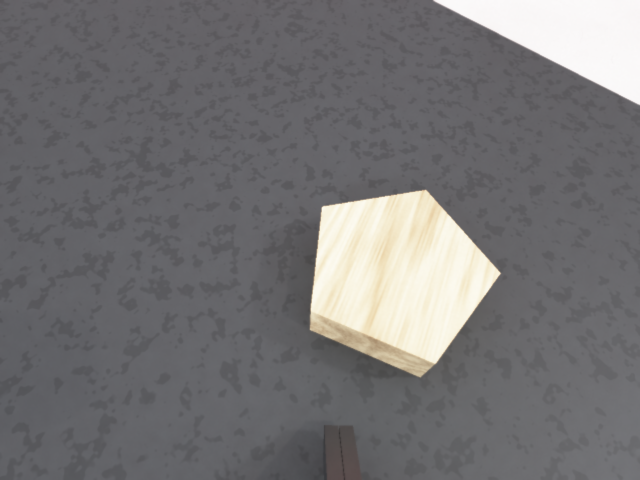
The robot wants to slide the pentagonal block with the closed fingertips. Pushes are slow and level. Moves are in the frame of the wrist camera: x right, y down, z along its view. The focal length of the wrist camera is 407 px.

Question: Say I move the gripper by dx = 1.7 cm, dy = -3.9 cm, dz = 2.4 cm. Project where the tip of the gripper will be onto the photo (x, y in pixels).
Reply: (383, 295)

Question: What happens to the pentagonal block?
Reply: It slides along with almost no turn.

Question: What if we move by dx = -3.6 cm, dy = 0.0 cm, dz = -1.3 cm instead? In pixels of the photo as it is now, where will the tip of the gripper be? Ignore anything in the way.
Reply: (202, 464)
